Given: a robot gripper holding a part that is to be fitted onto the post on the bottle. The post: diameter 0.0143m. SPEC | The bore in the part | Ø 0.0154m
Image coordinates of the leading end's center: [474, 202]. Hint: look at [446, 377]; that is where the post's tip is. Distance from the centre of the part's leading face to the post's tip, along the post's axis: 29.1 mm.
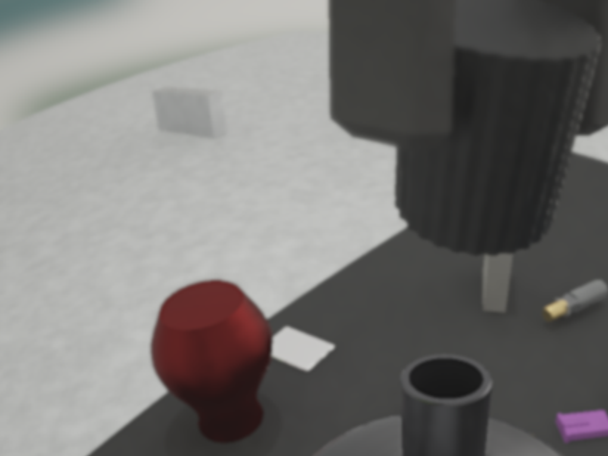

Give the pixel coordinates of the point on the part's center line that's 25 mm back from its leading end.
[502, 20]
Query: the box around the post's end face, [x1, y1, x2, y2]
[400, 353, 491, 404]
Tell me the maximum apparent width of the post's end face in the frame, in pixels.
92 px
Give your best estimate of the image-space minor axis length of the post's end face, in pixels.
51 px
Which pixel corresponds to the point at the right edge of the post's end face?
[491, 379]
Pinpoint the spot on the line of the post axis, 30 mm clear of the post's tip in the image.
[451, 188]
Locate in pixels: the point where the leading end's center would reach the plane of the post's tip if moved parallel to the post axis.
[465, 389]
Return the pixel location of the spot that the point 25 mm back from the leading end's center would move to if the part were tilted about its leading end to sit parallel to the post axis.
[480, 6]
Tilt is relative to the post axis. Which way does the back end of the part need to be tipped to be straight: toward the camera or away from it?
The back end needs to be tipped away from the camera.
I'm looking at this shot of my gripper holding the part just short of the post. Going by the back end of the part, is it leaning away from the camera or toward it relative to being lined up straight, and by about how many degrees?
Toward the camera, 21°
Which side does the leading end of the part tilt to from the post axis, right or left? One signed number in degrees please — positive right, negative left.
-5
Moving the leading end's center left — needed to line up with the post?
Yes
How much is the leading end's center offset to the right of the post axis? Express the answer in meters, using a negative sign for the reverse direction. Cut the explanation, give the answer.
0.003
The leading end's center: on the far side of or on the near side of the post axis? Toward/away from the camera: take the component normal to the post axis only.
Near side
